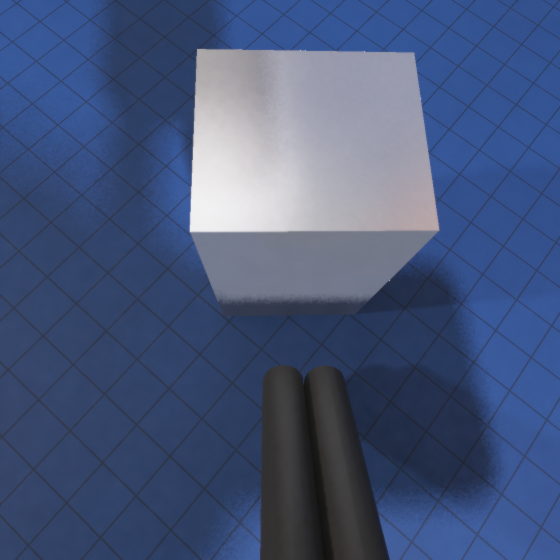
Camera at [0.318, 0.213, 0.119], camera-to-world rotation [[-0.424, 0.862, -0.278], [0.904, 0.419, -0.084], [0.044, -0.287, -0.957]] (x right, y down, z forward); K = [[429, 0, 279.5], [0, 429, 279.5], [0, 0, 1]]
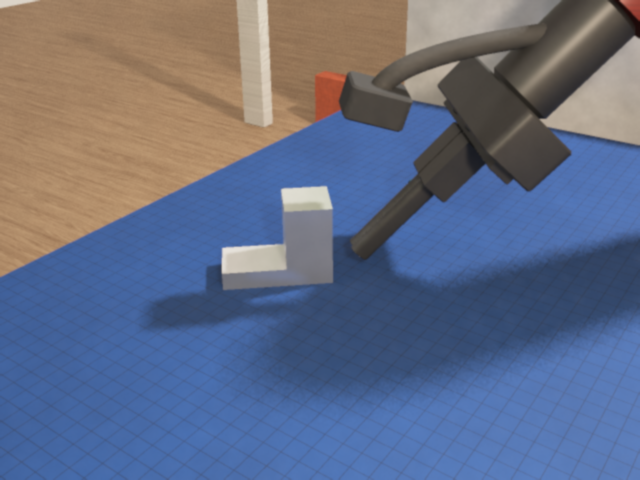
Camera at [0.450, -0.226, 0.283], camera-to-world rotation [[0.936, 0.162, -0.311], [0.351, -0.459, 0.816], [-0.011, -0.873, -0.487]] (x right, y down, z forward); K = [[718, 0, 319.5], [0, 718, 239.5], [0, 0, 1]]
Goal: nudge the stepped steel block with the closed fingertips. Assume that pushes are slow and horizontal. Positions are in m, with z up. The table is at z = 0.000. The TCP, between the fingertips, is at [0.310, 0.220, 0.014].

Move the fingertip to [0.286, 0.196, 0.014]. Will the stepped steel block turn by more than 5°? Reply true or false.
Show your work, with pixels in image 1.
The push goes from [302, 390] to [257, 263].
In image 1, it goes mostly up.
The center of mass is at [293, 189]. Projected to the push's height, it's at [290, 208].
The push's line passes left of the center of mass.
Pushing up, left of the center of mass, turns it clockwise.
Answer: true
